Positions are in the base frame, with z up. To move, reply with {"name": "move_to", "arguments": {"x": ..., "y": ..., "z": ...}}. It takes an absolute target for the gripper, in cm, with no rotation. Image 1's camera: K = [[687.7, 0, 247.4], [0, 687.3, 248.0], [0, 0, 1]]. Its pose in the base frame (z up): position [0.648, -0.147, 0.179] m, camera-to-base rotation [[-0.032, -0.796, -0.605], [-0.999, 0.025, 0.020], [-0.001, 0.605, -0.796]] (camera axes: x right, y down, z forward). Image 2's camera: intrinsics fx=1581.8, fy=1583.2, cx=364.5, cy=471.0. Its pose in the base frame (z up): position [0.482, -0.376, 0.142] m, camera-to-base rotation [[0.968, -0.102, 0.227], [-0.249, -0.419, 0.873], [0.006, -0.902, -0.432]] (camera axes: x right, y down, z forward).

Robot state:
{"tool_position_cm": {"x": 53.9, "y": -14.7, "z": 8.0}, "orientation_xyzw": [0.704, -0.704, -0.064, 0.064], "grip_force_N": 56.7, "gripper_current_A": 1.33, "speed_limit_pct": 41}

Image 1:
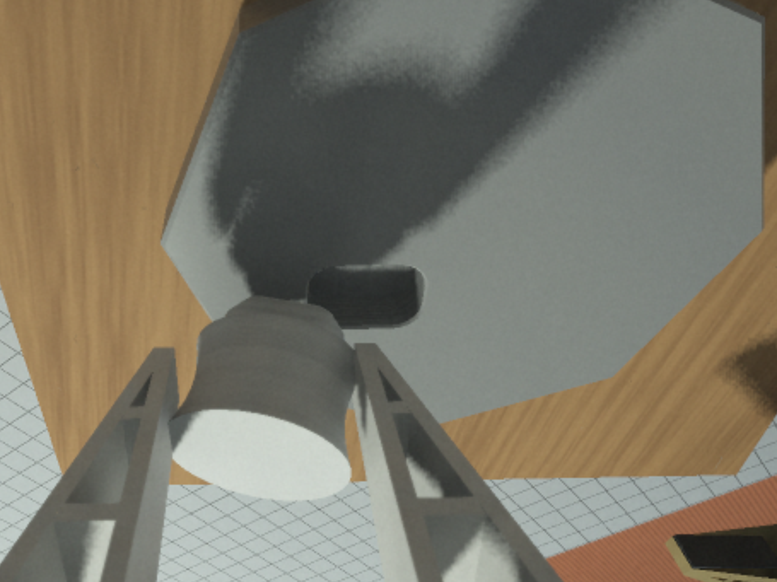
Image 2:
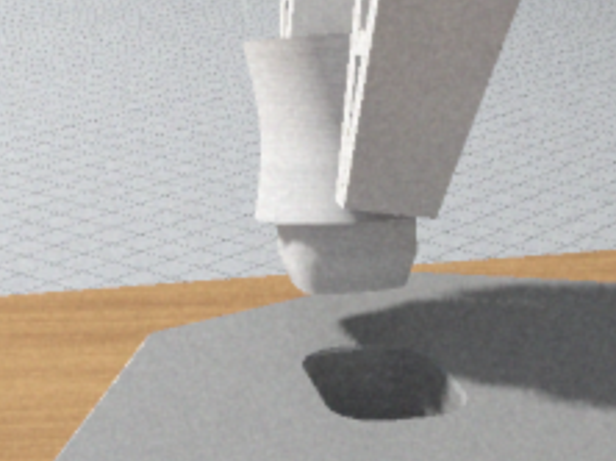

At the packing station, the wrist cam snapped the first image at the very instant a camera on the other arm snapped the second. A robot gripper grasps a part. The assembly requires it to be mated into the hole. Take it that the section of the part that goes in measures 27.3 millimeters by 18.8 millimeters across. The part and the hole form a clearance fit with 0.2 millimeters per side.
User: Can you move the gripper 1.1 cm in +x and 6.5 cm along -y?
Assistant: {"name": "move_to", "arguments": {"x": 55.0, "y": -21.2, "z": 8.0}}
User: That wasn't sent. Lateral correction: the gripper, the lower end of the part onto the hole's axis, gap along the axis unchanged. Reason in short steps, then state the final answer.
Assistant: Now at {"x": 53.9, "y": -14.7, "z": 8.0}
Move by {"x": 0.0, "y": -1.9, "z": 0.0}
x: 53.9 + 0.0 = 53.9
y: -14.7 - 1.9 = -16.6
z: 8.0 + 0.0 = 8.0
Answer: {"name": "move_to", "arguments": {"x": 53.9, "y": -16.6, "z": 8.0}}
